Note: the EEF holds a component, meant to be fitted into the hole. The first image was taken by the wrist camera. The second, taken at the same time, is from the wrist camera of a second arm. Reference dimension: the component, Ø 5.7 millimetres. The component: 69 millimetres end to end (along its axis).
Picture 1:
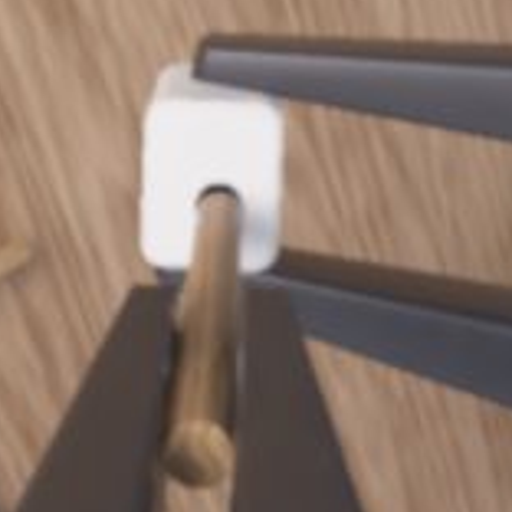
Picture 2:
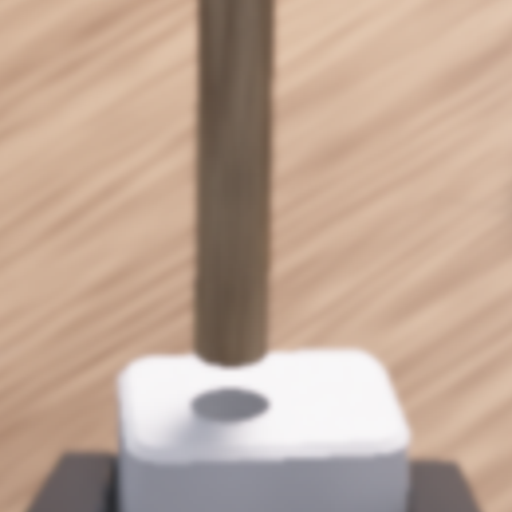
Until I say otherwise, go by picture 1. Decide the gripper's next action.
It's lined up and straight, so guide it straight in.
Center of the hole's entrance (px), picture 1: (219, 206)
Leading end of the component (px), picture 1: (219, 216)
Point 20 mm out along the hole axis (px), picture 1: (214, 255)
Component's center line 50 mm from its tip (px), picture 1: (205, 368)
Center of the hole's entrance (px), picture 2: (230, 404)
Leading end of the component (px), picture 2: (231, 353)
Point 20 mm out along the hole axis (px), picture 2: (234, 150)
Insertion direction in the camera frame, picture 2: [-0.02, 0.97, 0.24]
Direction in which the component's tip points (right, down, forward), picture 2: [-0.02, 0.97, 0.24]
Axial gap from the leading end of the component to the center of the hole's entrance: 4.2 mm
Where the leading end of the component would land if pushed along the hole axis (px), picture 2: (230, 404)
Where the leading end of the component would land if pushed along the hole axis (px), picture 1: (220, 206)
